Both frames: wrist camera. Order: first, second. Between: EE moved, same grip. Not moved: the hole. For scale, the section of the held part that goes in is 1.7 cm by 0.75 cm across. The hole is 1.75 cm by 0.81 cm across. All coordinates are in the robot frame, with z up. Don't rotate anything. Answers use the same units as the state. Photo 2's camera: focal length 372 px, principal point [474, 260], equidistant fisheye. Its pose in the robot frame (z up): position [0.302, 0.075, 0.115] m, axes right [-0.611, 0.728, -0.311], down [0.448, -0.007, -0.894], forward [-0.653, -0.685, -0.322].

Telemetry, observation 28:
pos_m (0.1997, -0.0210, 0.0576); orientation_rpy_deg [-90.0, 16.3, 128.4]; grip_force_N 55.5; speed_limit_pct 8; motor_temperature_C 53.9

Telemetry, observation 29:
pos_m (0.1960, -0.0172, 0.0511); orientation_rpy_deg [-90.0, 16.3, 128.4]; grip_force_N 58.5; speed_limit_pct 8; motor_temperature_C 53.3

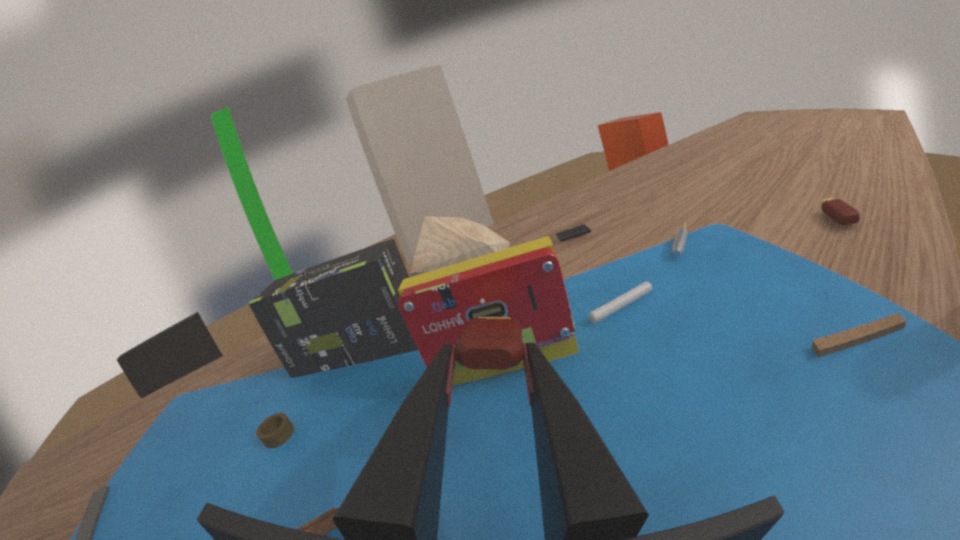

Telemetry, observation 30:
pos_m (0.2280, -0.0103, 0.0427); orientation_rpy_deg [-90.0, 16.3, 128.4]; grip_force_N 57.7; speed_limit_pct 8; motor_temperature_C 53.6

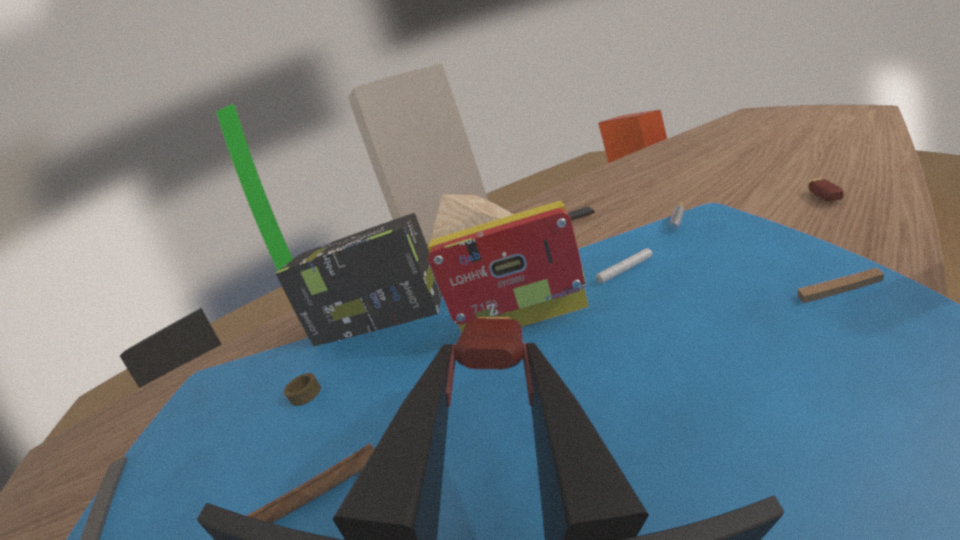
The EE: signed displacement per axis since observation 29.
(0.0320, 0.0069, -0.0084)
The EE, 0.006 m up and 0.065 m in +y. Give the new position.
(0.2280, 0.0547, 0.0487)
